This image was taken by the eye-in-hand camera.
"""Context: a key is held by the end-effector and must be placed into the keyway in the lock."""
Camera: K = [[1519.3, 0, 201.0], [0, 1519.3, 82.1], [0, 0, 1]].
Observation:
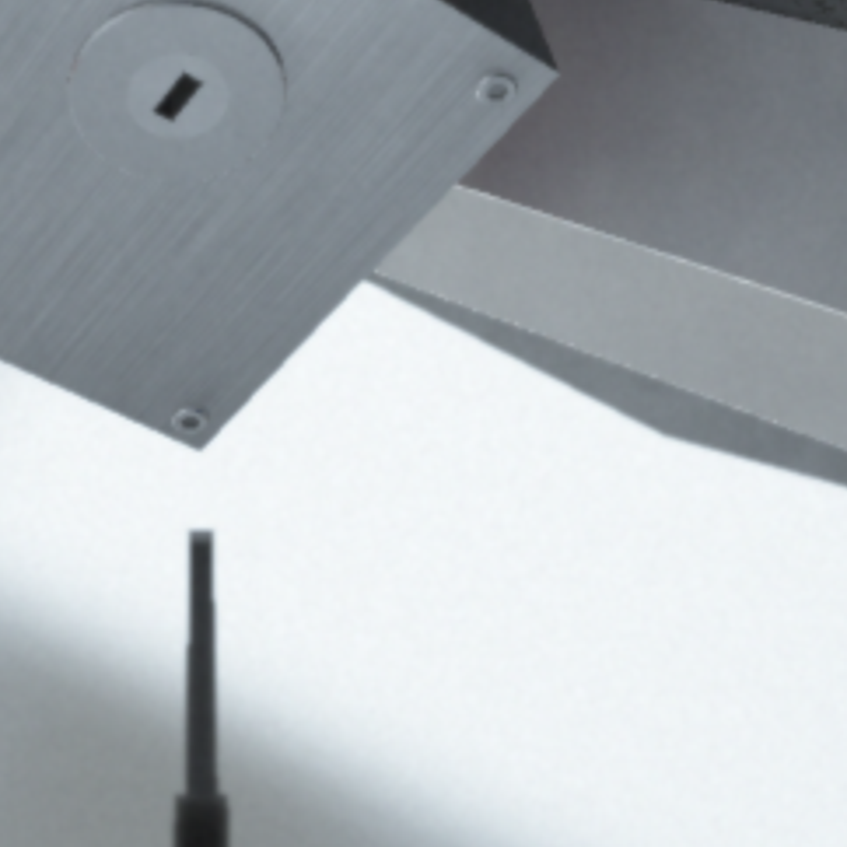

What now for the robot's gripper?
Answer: Roll the key 34 degrees clockwise, as seen from its rear end. Move the key 1.0 mm left and 1.5 mm away from the camera. Then push it straight in.
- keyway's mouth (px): (177, 97)
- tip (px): (201, 536)
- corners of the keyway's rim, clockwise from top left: (183, 71), (204, 82), (172, 122), (151, 111)
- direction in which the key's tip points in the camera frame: [0.00, -0.53, 0.85]
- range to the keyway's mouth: 18.1 cm
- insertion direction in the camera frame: [-0.03, -0.55, 0.84]
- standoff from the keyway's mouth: 66.8 mm
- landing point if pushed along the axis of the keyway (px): (185, 86)
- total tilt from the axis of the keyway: 2 degrees
